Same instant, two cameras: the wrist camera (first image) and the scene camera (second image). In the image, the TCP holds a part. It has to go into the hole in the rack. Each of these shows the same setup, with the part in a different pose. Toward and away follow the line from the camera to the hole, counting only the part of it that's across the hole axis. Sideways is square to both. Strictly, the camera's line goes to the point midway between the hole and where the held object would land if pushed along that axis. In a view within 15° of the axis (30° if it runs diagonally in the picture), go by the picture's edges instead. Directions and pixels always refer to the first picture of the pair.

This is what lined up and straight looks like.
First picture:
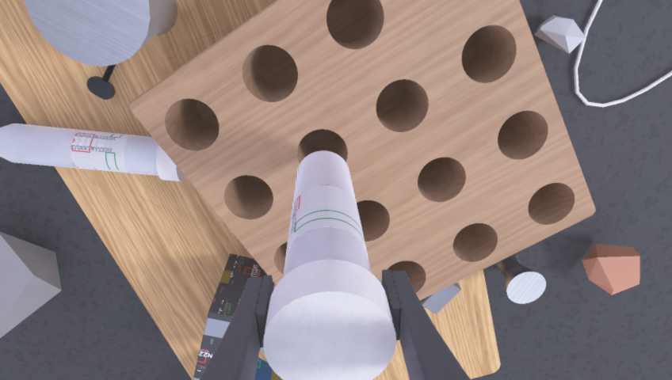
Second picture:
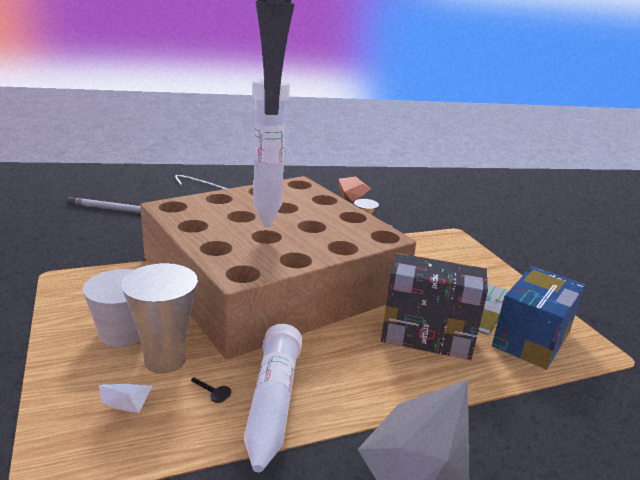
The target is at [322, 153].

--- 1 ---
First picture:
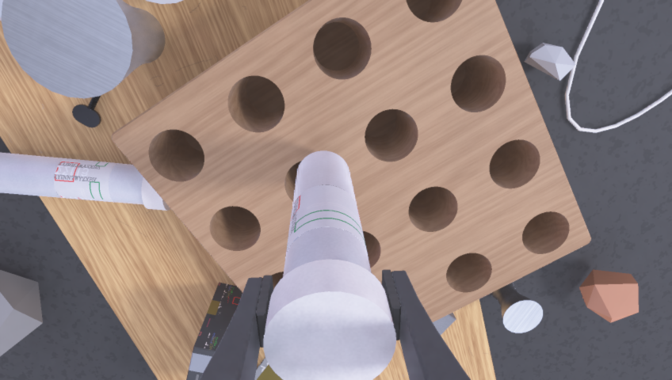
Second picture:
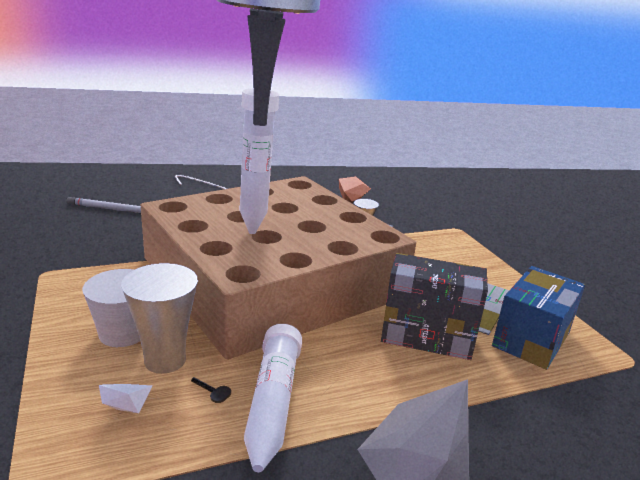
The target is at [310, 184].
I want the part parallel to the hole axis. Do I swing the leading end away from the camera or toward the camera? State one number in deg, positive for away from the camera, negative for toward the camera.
2

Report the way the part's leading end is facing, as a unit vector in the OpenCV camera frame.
[-0.04, -0.40, 0.92]

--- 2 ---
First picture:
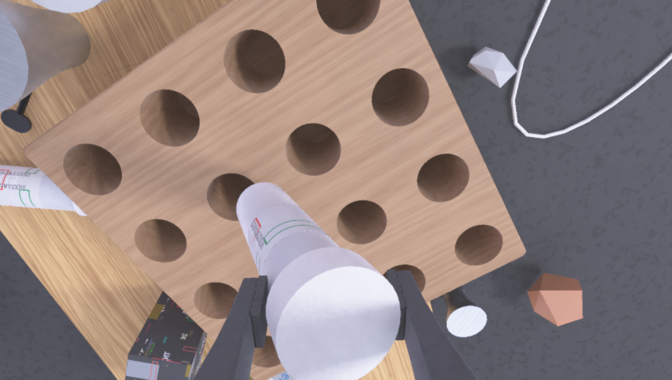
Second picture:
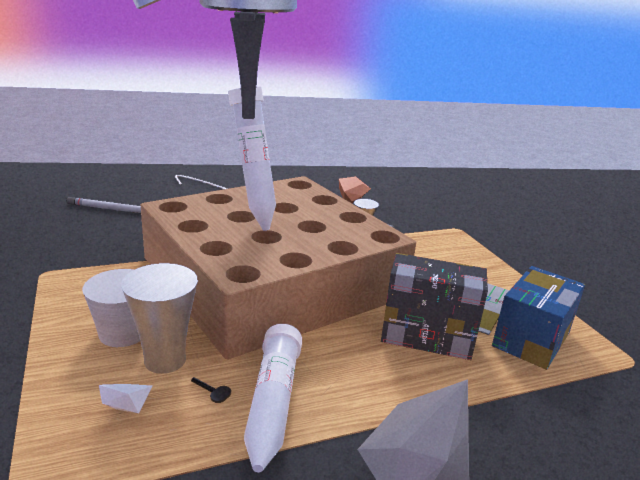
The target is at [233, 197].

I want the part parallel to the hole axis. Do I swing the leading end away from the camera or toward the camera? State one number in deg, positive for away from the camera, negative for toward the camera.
-17

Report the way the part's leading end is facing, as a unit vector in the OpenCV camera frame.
[-0.34, -0.22, 0.92]

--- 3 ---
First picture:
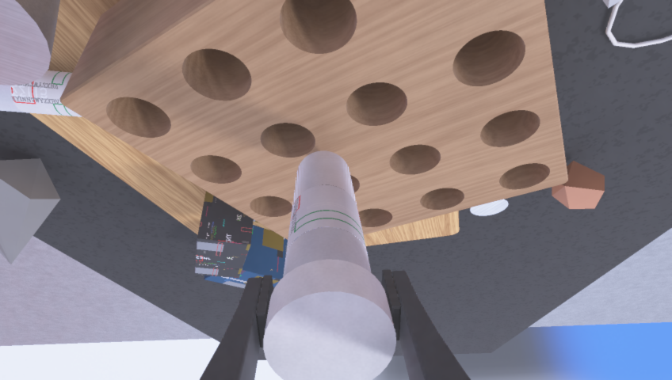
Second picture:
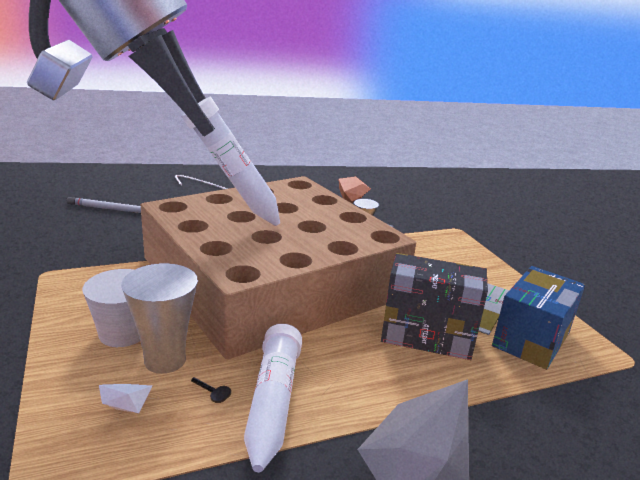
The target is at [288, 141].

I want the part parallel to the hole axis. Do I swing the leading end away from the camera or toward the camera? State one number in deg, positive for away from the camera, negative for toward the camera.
-35

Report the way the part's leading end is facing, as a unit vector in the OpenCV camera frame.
[-0.04, -0.40, 0.92]
